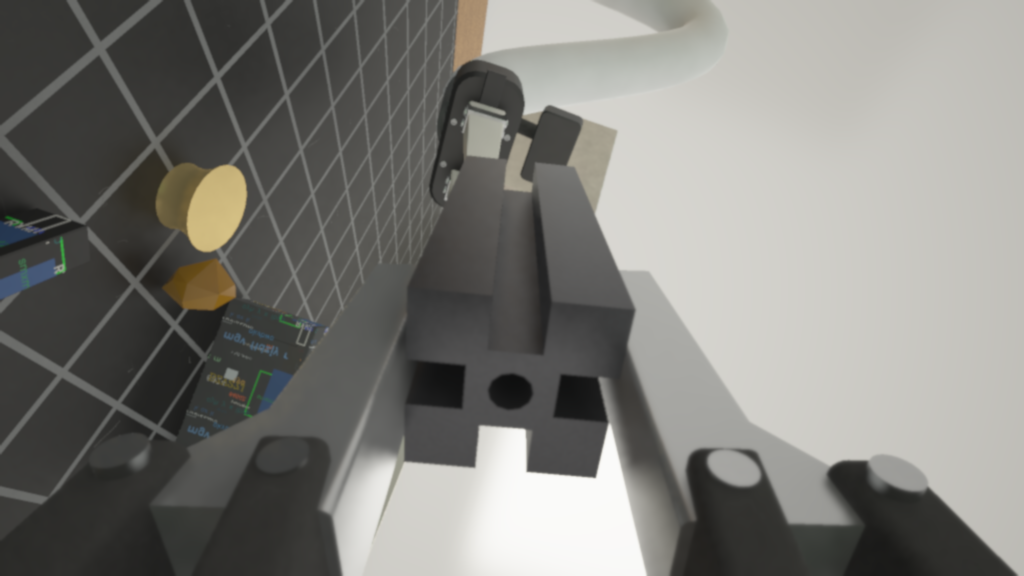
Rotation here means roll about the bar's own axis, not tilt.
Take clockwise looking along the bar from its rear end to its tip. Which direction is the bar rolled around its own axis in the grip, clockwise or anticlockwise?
Clockwise

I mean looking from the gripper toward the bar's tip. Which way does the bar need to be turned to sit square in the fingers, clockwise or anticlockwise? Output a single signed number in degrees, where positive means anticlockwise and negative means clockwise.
+5

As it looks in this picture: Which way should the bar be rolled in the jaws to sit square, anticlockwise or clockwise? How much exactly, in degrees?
5 degrees anticlockwise

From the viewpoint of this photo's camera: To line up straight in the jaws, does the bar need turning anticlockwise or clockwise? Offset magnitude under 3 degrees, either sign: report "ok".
Anticlockwise
